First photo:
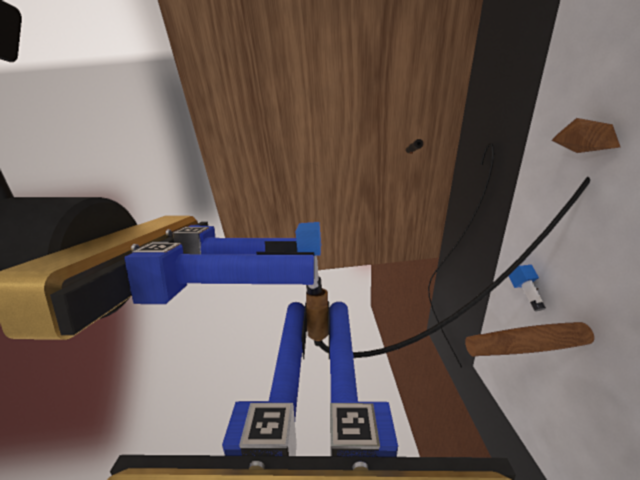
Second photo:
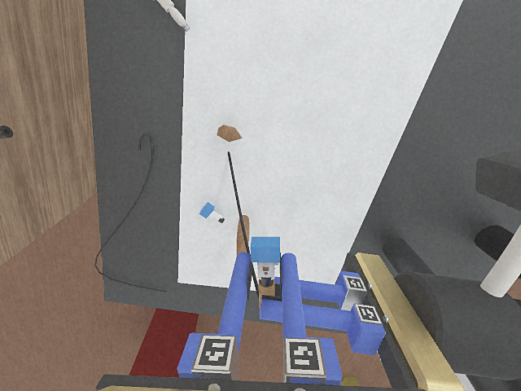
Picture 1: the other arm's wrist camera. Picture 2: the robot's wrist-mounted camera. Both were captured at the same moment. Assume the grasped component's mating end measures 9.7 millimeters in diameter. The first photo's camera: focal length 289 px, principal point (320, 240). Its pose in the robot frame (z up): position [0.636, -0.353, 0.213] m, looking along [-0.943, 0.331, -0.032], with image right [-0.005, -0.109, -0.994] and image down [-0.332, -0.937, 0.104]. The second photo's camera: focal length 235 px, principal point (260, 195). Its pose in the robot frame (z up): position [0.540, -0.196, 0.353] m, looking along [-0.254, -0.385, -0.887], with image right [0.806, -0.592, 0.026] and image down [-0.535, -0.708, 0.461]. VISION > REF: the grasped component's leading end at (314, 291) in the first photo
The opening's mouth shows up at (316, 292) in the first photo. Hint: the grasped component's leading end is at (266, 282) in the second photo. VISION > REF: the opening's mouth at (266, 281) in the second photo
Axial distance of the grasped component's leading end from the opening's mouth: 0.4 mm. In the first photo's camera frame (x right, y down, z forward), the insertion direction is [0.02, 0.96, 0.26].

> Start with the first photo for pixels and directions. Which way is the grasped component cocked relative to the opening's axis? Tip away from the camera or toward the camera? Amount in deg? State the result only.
0°
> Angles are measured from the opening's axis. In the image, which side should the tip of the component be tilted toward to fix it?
Left
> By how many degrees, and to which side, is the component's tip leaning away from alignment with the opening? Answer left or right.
4 degrees, right
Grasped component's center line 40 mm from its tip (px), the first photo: (308, 228)
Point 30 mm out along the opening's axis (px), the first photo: (315, 245)
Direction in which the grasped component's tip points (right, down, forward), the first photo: [0.08, 0.96, 0.26]
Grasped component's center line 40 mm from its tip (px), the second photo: (265, 243)
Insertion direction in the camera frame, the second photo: [0.03, 0.92, 0.40]
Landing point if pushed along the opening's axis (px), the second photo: (266, 282)
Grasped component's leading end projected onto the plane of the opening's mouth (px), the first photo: (314, 292)
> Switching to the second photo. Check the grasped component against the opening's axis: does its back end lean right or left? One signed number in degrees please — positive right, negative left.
0
